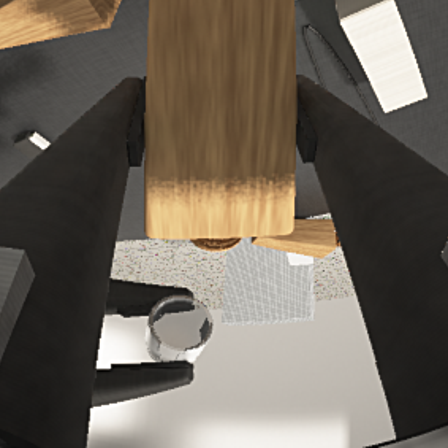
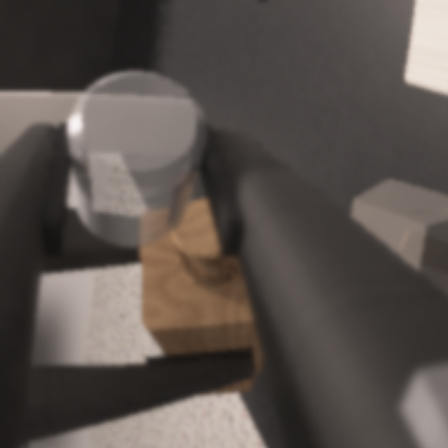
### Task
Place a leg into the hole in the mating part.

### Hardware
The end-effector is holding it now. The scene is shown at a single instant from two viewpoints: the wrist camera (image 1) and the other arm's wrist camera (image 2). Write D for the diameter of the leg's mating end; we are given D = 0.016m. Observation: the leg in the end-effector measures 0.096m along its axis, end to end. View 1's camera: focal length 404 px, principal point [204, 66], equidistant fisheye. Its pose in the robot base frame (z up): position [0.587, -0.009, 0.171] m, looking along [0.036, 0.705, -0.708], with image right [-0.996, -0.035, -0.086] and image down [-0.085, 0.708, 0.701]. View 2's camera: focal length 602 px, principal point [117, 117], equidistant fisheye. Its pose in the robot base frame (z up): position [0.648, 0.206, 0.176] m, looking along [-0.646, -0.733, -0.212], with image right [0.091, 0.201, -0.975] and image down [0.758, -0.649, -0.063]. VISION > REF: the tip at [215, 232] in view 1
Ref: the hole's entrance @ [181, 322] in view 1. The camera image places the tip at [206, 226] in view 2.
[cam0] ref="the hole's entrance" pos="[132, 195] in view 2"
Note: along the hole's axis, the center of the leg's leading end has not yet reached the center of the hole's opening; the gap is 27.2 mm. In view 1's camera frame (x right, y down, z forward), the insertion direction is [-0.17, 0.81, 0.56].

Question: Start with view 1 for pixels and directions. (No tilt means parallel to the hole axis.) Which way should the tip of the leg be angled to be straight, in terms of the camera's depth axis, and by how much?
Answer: Away from the camera, 8°
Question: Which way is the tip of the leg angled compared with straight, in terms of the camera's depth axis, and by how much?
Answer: Toward the camera, 8°
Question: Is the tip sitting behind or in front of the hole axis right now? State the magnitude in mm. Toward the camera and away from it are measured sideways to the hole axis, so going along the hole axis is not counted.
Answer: Behind, 18.6 mm
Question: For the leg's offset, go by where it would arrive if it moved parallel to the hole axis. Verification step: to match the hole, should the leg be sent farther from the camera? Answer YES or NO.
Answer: NO
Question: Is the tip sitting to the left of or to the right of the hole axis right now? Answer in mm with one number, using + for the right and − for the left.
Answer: 0.0
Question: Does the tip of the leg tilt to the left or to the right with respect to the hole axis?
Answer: Right
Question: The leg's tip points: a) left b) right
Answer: b
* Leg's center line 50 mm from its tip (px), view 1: [218, 65]
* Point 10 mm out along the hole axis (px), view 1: [185, 311]
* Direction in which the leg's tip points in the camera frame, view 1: [0.00, 0.92, 0.39]
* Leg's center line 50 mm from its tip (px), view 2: [215, 317]
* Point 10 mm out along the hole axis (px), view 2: [129, 218]
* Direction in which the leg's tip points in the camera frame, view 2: [-0.17, -0.68, -0.71]
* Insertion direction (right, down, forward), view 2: [0.02, -0.56, -0.83]
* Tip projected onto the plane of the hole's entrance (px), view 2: [227, 166]
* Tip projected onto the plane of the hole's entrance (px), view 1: [199, 274]
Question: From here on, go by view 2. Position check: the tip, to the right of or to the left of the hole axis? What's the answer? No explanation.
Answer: Right
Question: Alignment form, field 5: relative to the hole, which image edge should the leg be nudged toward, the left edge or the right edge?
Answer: Left edge
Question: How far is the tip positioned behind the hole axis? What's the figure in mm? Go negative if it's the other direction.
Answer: 10.2
